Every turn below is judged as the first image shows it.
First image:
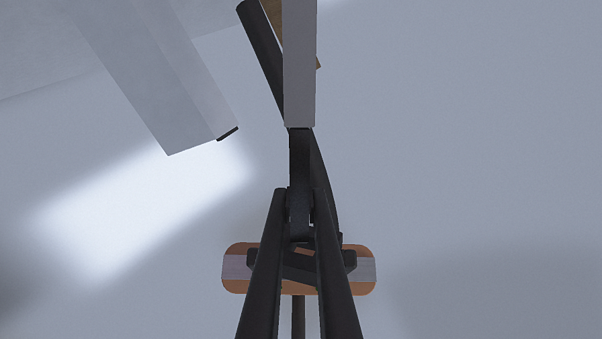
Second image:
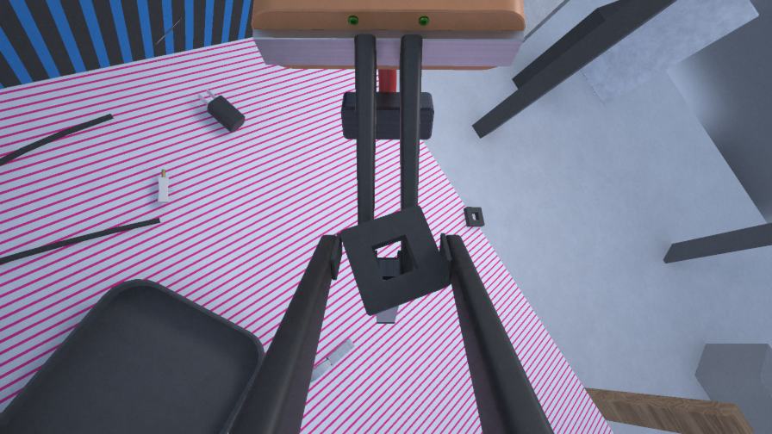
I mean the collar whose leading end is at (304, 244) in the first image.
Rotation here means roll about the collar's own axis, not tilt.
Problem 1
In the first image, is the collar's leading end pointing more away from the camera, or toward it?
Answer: toward

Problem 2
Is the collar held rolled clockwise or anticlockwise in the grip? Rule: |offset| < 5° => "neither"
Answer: clockwise

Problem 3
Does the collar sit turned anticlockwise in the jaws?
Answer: no
